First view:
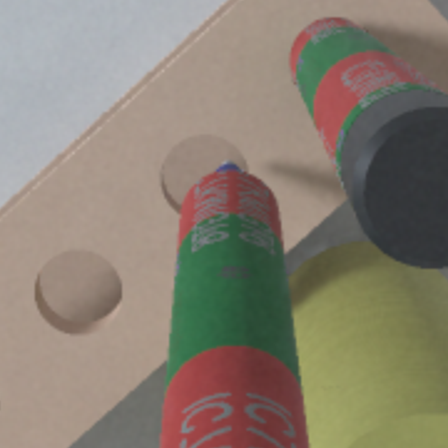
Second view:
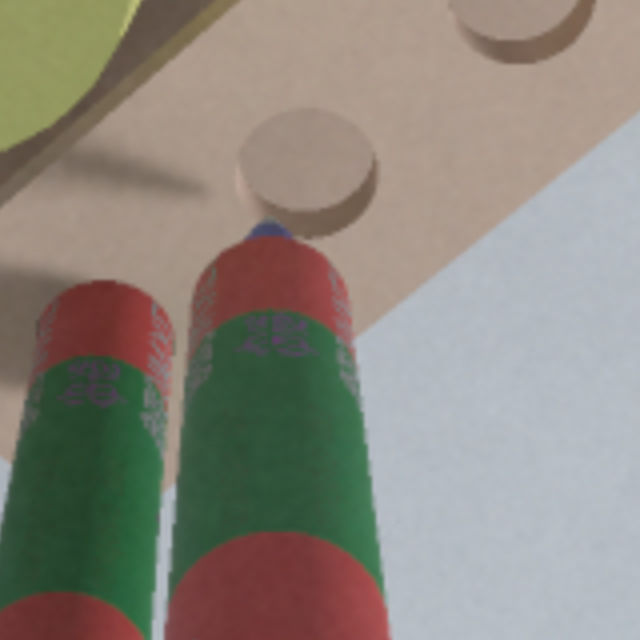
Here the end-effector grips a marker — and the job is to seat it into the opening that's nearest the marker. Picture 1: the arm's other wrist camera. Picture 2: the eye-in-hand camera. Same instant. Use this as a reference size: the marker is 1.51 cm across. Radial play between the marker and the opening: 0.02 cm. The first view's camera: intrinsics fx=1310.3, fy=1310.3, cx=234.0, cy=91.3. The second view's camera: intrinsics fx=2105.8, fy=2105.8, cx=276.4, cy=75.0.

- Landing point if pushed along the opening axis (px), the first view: (228, 158)
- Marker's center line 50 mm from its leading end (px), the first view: (231, 277)
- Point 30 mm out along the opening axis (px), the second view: (314, 304)
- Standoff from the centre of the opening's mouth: 4.7 mm
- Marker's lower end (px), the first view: (228, 163)
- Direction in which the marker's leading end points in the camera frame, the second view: [-0.01, -0.25, 0.97]
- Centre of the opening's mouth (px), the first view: (204, 178)

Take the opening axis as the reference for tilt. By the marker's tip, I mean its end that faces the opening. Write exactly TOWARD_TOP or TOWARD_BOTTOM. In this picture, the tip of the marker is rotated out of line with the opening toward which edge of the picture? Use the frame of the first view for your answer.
TOWARD_TOP
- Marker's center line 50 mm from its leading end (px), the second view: (272, 412)
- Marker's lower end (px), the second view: (268, 222)
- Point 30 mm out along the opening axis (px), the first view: (202, 217)
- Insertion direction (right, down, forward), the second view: [-0.01, -0.37, 0.93]
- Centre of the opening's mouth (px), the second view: (306, 174)

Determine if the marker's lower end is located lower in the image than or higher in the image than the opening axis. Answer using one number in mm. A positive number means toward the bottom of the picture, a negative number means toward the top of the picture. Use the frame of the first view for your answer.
-3.4

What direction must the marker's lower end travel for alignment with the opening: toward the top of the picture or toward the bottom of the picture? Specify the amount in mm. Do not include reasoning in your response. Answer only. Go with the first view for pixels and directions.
Down, 3.4 mm
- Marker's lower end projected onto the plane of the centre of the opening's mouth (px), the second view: (268, 203)
